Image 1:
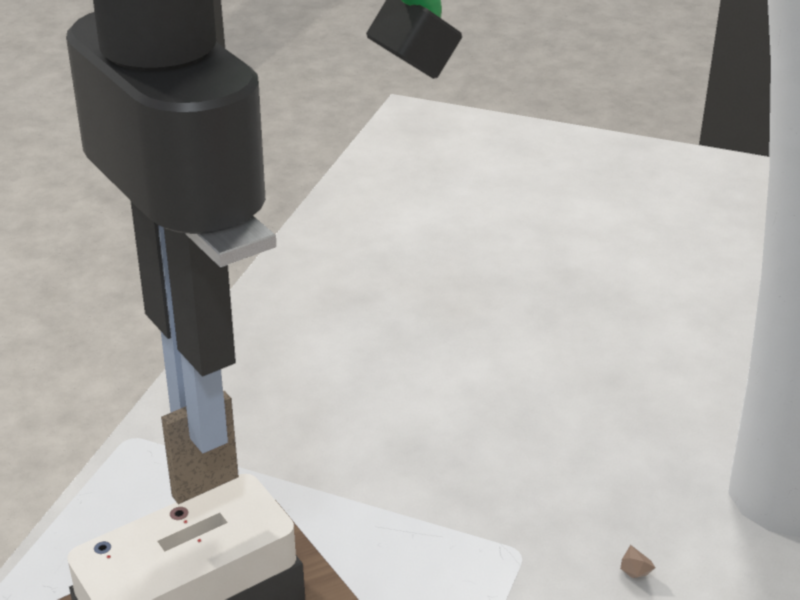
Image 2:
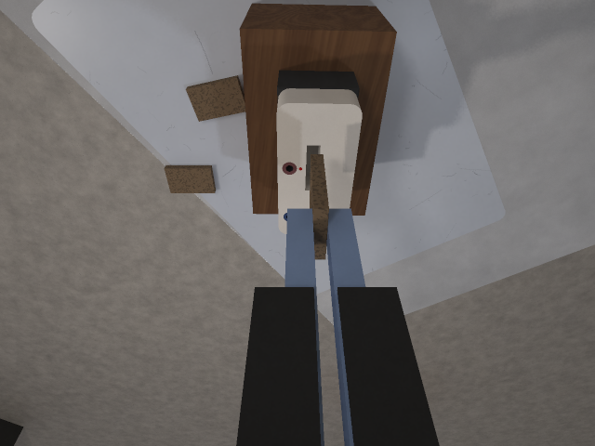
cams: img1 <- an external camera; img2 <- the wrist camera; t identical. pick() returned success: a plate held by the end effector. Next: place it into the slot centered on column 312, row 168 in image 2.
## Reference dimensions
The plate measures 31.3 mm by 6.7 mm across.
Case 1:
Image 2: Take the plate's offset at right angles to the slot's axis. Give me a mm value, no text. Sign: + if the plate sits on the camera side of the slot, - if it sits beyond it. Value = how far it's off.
9
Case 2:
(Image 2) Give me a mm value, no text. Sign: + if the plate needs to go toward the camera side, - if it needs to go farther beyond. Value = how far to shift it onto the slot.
-9
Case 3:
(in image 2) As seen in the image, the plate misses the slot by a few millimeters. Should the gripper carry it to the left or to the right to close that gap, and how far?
To the left, 2 mm
